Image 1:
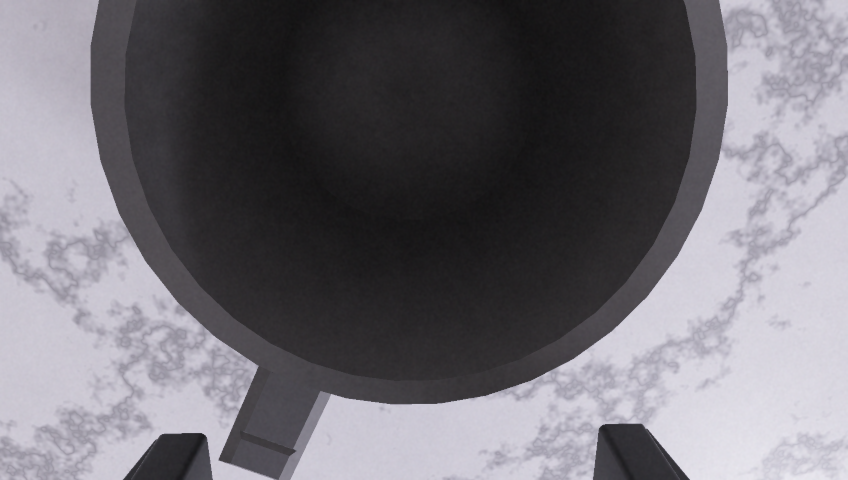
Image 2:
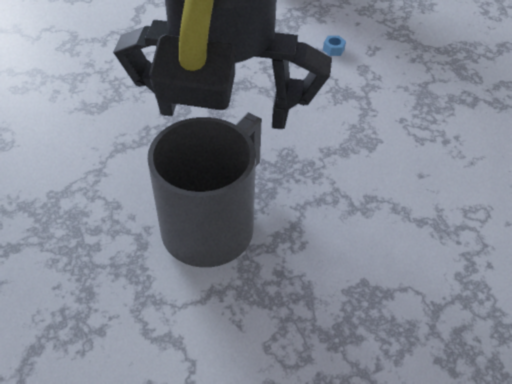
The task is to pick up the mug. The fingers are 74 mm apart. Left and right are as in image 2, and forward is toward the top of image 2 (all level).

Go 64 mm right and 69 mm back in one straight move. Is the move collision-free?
No
